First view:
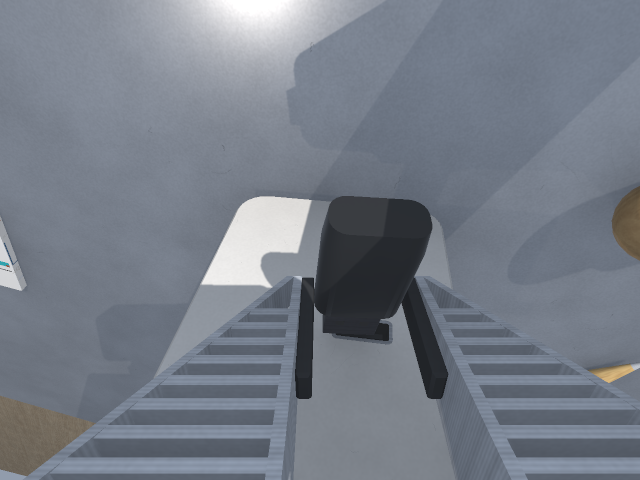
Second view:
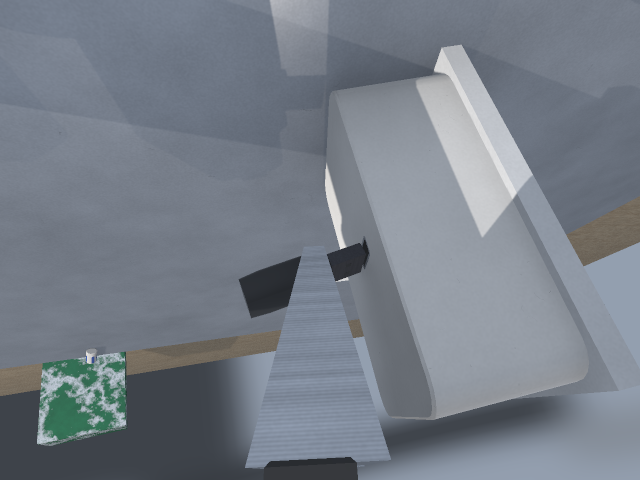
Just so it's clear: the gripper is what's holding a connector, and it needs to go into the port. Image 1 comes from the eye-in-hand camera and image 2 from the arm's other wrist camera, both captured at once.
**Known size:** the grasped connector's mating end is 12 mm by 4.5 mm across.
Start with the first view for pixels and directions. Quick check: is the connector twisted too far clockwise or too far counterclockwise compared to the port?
counterclockwise

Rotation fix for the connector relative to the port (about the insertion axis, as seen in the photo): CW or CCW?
CW

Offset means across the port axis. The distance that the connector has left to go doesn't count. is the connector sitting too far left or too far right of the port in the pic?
too far left

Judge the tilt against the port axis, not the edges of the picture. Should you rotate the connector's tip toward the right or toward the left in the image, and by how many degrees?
Toward the right, 5°

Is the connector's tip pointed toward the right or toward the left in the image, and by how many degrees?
Toward the left, 5°

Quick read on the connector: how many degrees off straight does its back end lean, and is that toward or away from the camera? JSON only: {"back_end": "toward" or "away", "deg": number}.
{"back_end": "toward", "deg": 10}

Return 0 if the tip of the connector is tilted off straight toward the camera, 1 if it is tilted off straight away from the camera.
1
